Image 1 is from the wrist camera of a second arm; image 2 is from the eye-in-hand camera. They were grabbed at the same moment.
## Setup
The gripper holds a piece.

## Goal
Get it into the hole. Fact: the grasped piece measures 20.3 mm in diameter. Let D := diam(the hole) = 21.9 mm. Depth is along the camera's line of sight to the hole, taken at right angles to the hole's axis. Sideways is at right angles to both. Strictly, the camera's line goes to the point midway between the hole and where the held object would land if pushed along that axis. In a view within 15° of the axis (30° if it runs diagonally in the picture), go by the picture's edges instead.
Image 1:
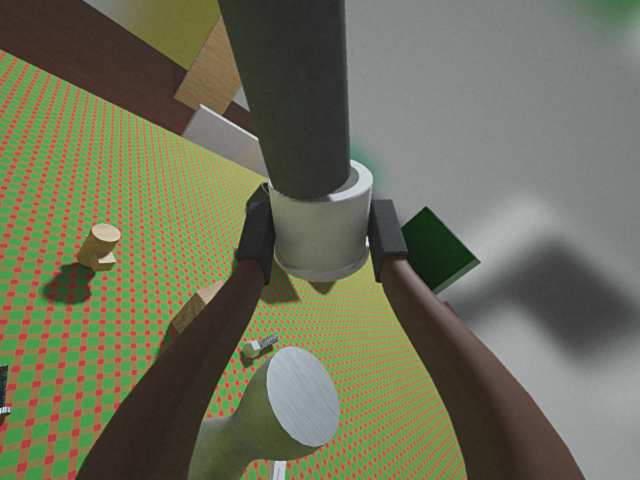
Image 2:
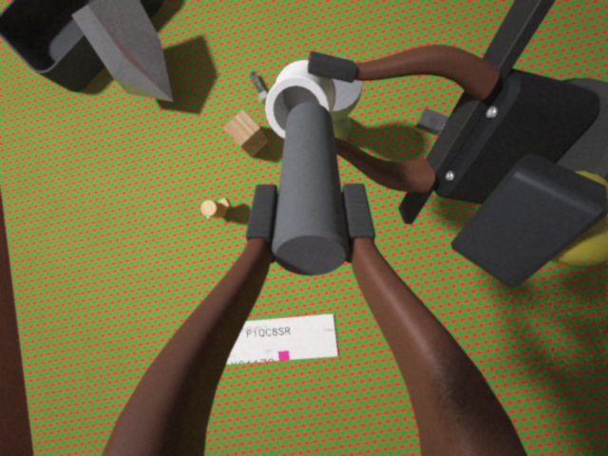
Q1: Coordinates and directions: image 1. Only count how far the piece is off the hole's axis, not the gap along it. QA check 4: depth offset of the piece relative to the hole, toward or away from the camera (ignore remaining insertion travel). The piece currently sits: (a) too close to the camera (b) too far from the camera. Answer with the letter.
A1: a

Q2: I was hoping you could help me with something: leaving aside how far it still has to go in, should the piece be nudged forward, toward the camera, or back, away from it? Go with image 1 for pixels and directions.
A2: back

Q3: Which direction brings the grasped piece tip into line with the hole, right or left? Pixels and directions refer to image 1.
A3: right

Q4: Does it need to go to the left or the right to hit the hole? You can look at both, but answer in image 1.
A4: right

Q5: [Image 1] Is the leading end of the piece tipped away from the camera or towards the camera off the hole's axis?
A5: away

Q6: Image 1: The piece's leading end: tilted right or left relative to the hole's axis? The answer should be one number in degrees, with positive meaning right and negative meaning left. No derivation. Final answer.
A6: 5.3

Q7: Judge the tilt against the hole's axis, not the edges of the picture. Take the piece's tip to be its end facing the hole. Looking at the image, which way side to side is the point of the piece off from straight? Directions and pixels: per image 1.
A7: Right
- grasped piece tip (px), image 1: [310, 175]
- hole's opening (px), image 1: [320, 175]
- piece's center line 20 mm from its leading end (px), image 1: [297, 93]
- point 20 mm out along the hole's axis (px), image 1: [318, 97]
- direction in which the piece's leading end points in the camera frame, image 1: [0.11, 0.69, 0.72]
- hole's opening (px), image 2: [297, 112]
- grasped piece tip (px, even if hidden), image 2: [309, 123]
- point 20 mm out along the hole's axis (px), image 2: [288, 129]
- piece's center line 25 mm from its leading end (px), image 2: [309, 155]
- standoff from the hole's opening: 3.2 mm
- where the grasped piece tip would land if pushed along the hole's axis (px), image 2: [310, 121]
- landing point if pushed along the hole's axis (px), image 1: [311, 187]

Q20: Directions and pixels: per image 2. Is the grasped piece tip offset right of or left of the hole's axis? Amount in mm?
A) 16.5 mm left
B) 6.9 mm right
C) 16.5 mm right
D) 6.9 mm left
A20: B

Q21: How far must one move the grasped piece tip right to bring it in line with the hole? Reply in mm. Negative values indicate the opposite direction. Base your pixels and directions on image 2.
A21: -6.9
